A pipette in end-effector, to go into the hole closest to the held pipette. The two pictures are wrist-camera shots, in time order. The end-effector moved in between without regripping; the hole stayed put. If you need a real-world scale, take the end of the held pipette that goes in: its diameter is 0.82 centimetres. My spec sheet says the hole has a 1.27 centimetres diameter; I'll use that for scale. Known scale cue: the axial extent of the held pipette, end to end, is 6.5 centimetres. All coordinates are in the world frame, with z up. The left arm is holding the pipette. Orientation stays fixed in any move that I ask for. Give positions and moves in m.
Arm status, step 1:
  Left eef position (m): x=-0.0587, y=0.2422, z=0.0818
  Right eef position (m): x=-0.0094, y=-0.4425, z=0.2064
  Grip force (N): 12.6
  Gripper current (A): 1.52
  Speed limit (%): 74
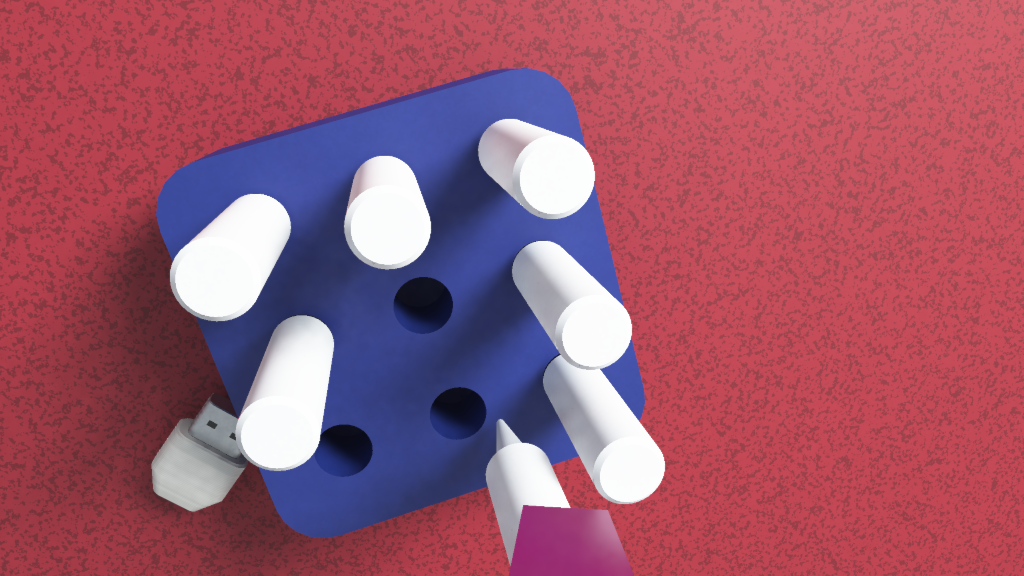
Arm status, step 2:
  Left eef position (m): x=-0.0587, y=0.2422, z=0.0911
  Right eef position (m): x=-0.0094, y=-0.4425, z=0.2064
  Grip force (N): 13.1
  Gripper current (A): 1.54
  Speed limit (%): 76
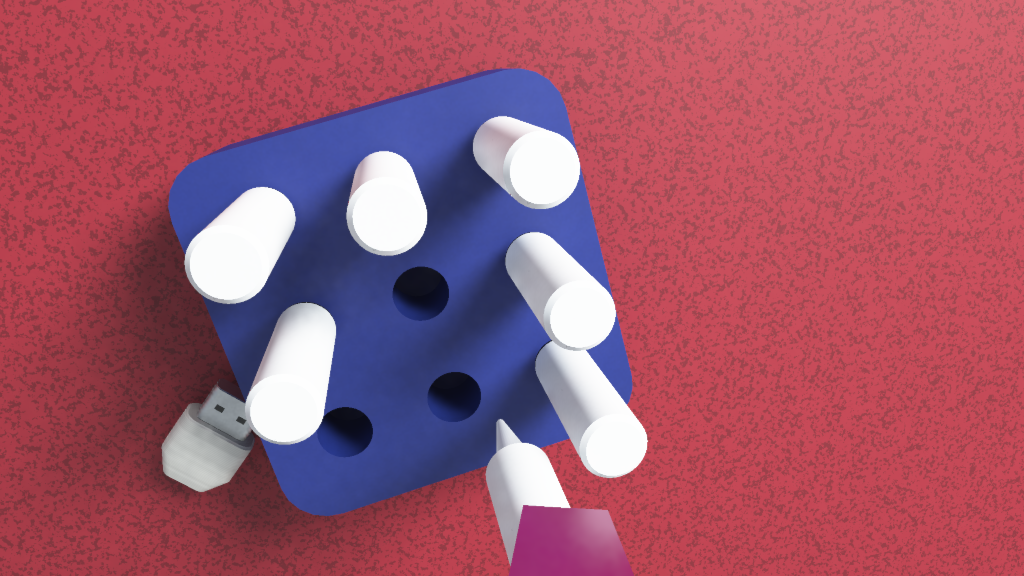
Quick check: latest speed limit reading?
76%
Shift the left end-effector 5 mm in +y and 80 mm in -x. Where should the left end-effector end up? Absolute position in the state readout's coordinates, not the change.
x=-0.1387, y=0.2472, z=0.0911
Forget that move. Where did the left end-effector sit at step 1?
x=-0.0587, y=0.2422, z=0.0818
